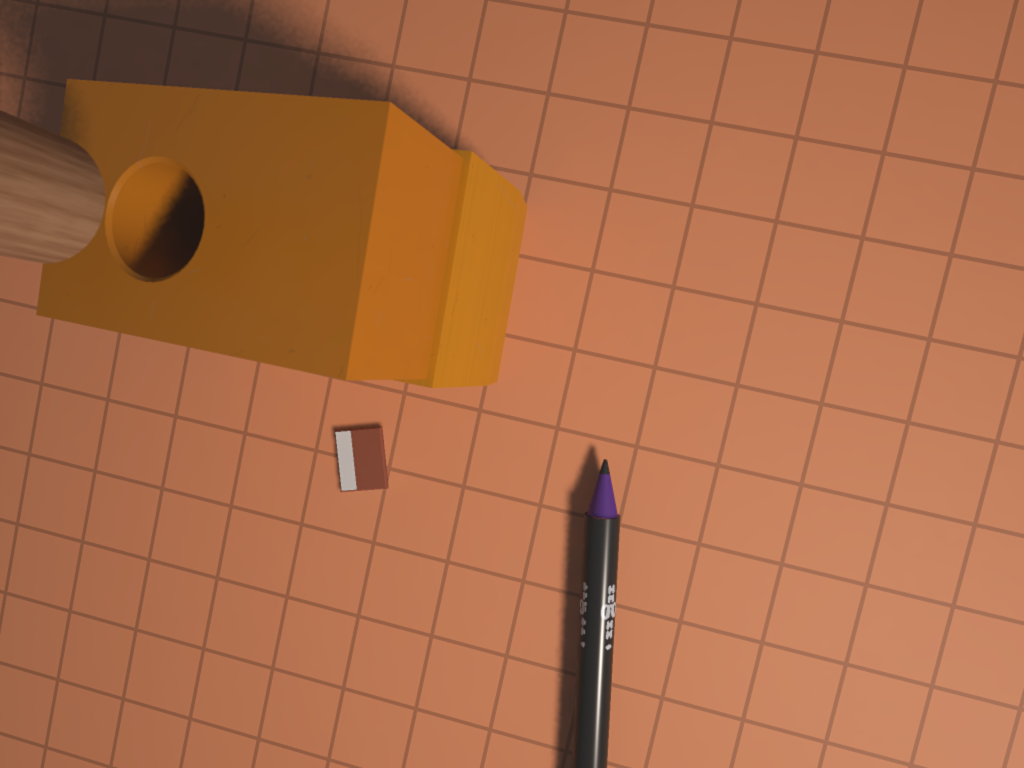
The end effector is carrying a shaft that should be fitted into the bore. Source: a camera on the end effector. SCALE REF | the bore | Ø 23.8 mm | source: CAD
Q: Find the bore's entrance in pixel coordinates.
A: (153, 219)
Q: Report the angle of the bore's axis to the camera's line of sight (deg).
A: 45 degrees
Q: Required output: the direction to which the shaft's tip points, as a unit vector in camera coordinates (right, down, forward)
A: [0.13, -0.02, 0.99]
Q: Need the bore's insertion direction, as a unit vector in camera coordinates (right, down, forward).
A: [0.31, -0.01, 0.95]
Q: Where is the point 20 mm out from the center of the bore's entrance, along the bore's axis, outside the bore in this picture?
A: (65, 196)
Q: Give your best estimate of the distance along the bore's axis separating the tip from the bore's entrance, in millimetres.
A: 19.9 mm
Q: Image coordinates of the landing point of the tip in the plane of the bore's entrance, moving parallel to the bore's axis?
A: (143, 224)
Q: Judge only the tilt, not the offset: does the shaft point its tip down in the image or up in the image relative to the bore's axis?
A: Down
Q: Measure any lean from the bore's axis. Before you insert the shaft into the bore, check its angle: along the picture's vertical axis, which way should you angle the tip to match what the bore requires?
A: Up
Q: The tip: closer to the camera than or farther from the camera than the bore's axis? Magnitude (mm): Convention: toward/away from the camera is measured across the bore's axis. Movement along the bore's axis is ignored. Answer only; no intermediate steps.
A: Farther, 2.3 mm
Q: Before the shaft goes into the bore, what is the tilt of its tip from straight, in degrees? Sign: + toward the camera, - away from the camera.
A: -10°
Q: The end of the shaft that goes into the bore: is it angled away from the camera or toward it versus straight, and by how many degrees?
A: Away from the camera, 10°
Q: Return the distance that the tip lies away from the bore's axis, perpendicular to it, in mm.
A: 2.7 mm
